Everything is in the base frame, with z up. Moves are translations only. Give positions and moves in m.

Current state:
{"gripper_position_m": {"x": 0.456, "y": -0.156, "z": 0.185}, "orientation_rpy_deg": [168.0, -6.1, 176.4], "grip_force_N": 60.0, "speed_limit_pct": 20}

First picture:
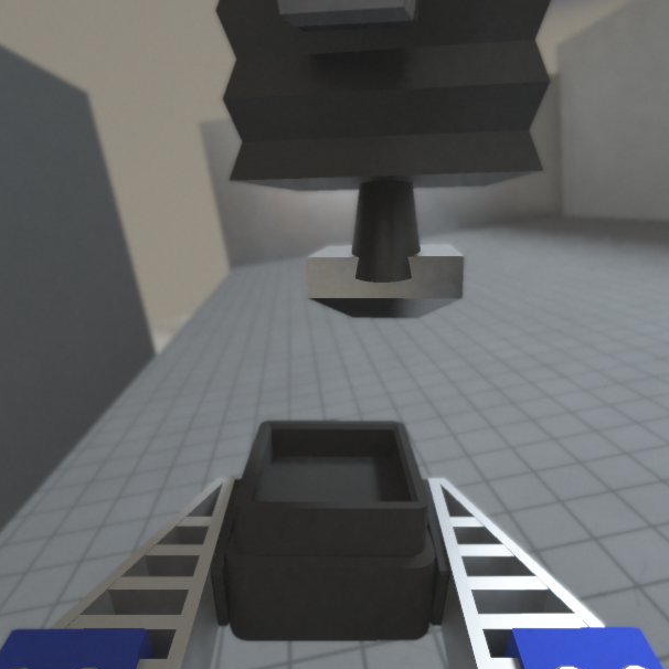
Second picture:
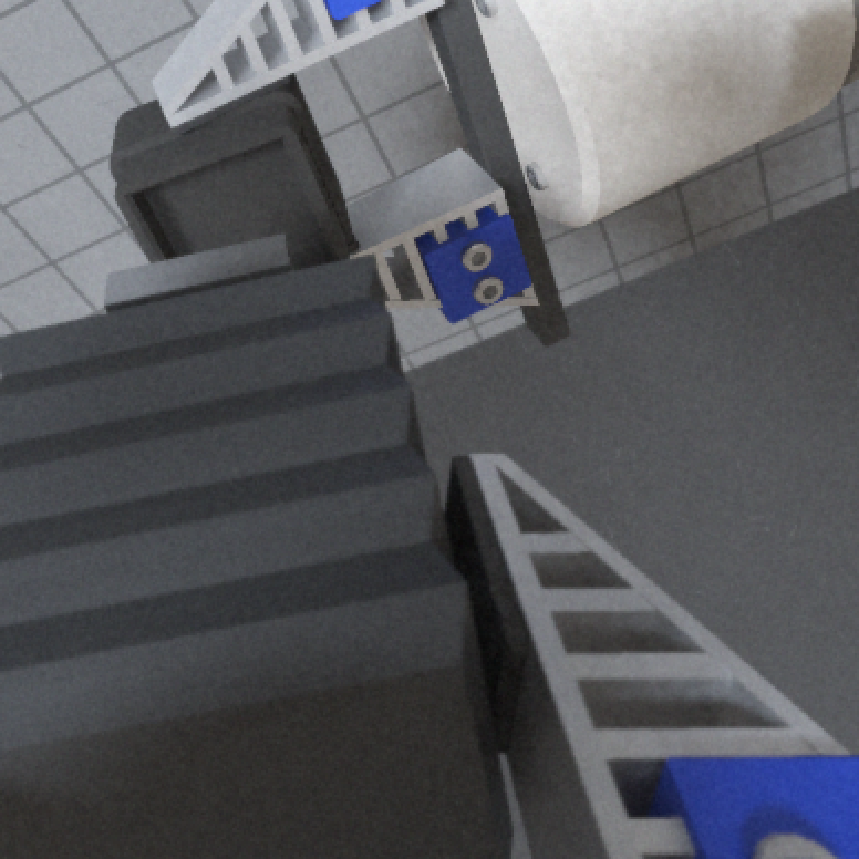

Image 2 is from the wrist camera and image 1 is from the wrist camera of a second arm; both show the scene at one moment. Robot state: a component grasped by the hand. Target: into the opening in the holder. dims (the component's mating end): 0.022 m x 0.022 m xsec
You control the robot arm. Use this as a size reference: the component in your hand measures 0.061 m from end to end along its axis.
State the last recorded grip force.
60.0 N
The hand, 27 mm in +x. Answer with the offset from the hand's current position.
{"x": 0.027, "y": 0.000, "z": 0.000}
